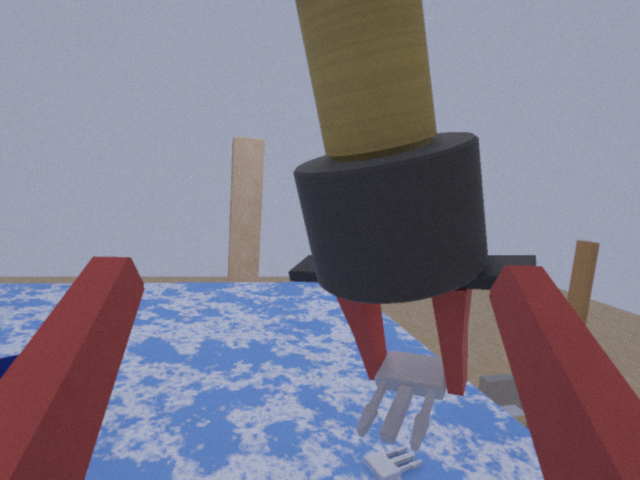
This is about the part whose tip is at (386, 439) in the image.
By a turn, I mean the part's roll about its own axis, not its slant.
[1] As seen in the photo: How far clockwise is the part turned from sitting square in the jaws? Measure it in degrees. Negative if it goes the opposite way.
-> 0
